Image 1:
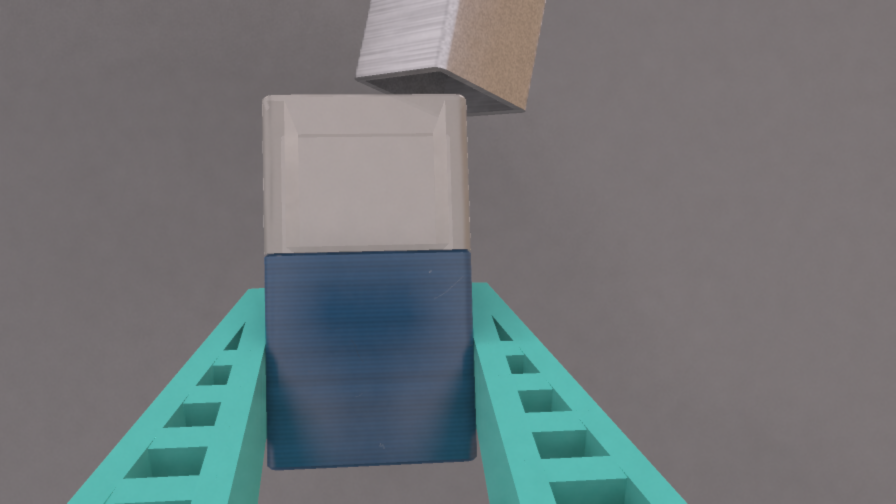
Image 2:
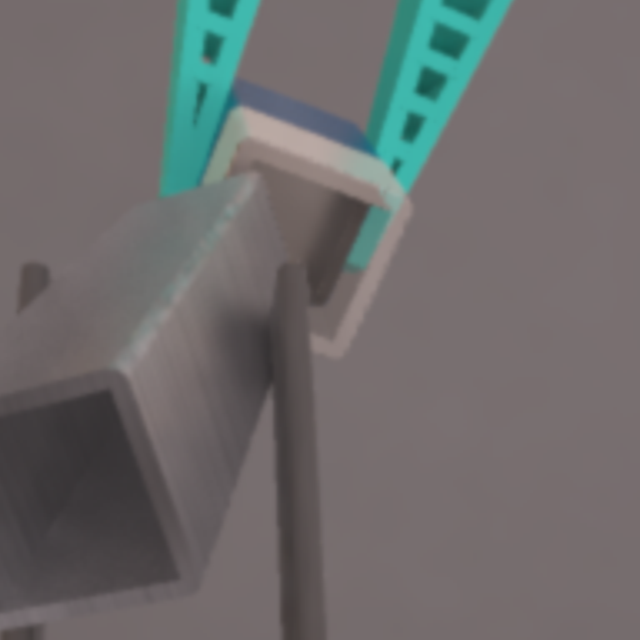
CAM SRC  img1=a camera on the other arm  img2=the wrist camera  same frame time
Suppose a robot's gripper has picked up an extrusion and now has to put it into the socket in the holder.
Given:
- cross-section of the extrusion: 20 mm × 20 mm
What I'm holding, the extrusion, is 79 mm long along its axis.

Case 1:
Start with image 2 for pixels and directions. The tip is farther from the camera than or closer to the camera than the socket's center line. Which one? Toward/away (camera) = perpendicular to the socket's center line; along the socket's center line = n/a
closer
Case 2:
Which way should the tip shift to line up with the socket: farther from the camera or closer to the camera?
farther
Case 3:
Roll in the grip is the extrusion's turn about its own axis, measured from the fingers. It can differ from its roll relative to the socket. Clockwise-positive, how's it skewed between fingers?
-19°
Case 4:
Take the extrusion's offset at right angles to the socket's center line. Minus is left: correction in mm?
11.4 mm
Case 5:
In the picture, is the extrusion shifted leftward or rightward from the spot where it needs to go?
It's shifted leftward.
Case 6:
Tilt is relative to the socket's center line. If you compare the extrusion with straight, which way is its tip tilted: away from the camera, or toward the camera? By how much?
Away from the camera, 7 degrees
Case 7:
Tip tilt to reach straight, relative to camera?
7° toward the camera.
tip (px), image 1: (439, 95)
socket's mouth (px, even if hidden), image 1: (365, 117)
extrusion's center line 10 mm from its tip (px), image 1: (451, 33)
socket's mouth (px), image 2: (295, 252)
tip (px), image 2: (214, 255)
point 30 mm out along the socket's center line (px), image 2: (320, 333)
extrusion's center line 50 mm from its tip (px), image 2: (132, 380)
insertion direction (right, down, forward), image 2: [0.00, -0.42, 0.91]
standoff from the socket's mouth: 0.43 cm
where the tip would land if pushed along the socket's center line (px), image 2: (213, 245)
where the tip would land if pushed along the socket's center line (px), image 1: (440, 122)
